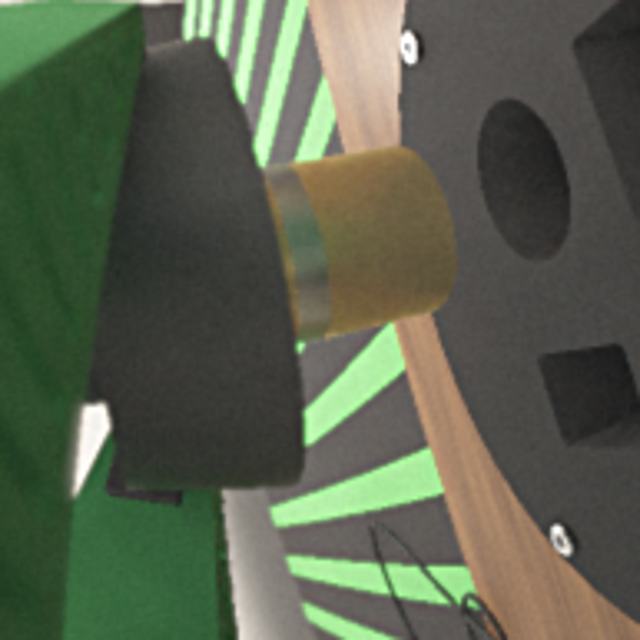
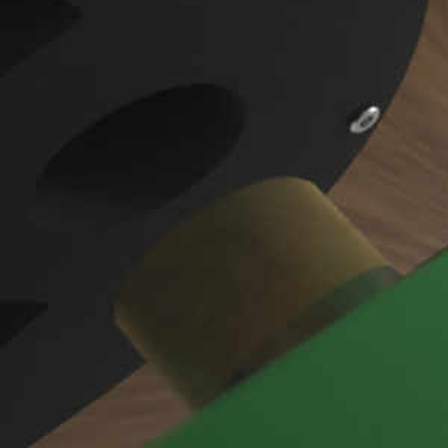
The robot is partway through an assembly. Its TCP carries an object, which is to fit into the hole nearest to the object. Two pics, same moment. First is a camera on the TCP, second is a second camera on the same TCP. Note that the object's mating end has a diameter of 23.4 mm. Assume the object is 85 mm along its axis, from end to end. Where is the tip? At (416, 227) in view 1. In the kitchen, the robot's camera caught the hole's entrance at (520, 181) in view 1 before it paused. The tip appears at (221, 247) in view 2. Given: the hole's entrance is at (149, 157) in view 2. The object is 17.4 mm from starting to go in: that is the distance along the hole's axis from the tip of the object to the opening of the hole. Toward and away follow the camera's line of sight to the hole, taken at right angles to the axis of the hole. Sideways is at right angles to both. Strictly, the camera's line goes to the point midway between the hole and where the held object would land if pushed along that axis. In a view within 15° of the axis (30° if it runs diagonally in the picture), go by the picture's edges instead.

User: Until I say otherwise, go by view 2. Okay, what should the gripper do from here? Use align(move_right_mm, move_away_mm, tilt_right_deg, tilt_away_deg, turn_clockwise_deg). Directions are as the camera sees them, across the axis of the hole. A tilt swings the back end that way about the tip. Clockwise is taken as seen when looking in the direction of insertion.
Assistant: align(0.8, 2.7, 1, -1, 0)

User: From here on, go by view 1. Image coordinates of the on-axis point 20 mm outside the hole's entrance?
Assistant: (393, 212)

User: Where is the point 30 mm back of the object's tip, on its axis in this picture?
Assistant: (193, 268)

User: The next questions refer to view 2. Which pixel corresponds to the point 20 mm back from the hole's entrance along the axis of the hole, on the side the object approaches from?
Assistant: (247, 264)

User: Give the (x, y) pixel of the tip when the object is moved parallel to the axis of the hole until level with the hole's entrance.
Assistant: (134, 153)

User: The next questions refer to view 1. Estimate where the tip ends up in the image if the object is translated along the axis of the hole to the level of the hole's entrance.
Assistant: (526, 199)
